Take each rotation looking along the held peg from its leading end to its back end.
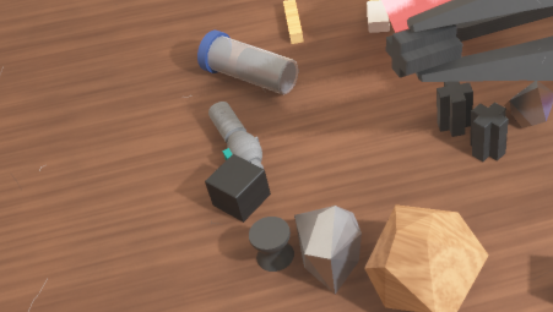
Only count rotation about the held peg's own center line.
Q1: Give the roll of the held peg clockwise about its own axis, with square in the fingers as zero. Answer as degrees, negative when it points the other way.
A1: 24.2
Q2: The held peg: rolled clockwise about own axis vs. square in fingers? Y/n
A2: Yes
